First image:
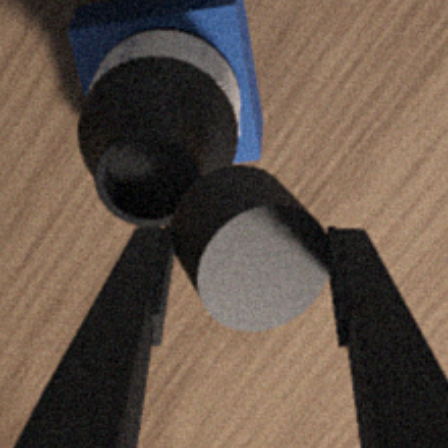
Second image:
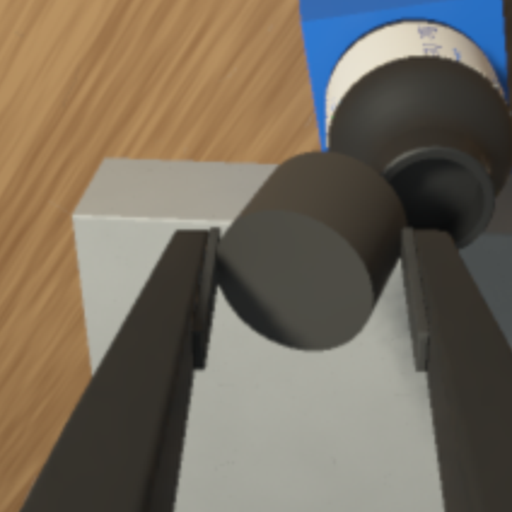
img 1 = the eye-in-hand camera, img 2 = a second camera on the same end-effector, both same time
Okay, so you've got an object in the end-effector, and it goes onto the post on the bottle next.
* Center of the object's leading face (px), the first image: [232, 224]
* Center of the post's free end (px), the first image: [147, 181]
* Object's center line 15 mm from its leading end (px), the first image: [253, 253]
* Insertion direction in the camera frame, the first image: [0.01, -0.47, 0.88]
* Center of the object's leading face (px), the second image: [333, 218]
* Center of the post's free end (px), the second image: [432, 204]
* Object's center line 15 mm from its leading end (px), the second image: [306, 260]
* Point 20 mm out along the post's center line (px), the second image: [443, 254]
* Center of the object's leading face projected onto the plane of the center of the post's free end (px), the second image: [332, 186]
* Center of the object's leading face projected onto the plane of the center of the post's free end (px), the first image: [233, 197]
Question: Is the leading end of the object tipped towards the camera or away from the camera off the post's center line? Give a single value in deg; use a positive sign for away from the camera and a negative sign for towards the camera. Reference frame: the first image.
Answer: 6
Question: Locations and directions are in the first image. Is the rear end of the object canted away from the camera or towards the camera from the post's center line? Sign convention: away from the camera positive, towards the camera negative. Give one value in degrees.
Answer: -6
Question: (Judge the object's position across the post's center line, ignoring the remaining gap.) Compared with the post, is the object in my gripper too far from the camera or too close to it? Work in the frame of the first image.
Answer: It's too far from the camera.
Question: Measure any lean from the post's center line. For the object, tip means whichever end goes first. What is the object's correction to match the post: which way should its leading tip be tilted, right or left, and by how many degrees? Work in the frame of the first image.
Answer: Right, 19 degrees
